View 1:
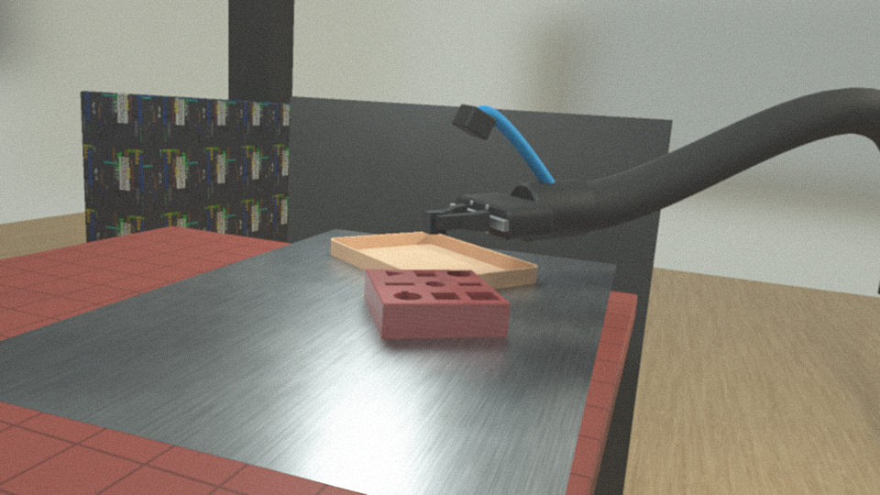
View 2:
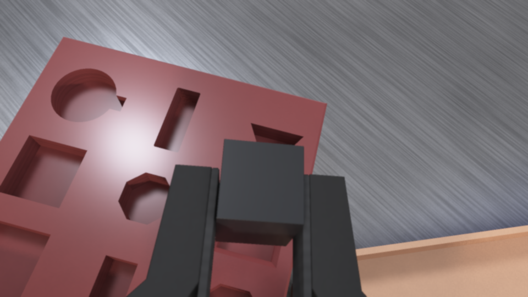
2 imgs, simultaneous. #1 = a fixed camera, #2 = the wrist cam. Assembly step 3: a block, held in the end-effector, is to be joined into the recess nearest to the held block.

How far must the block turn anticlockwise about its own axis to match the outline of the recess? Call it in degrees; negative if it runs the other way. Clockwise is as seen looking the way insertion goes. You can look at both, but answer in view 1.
-12
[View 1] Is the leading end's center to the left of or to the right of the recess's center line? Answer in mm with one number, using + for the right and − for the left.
6
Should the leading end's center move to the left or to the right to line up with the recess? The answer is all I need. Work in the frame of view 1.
left
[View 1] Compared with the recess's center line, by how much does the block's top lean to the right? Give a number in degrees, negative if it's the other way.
-2
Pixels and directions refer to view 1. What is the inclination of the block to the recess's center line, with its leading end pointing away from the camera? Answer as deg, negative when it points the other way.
-2
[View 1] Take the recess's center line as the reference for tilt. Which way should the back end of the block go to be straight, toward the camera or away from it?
Toward the camera, by 2°.
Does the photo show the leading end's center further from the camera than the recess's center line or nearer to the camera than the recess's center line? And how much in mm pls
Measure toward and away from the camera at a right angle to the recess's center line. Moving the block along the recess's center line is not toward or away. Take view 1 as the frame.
further, 1 mm
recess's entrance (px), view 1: (426, 273)
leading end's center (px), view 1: (434, 233)
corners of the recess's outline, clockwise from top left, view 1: (414, 271), (433, 271), (438, 276), (418, 276)
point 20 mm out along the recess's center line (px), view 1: (427, 254)
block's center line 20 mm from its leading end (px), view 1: (434, 213)
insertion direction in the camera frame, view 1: [-0.06, 0.98, 0.19]
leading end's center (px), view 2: (252, 209)
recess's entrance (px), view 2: (251, 225)
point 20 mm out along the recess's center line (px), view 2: (254, 211)
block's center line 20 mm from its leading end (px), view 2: (261, 183)
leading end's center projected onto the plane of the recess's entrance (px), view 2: (247, 241)
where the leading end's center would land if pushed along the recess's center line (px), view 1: (431, 273)
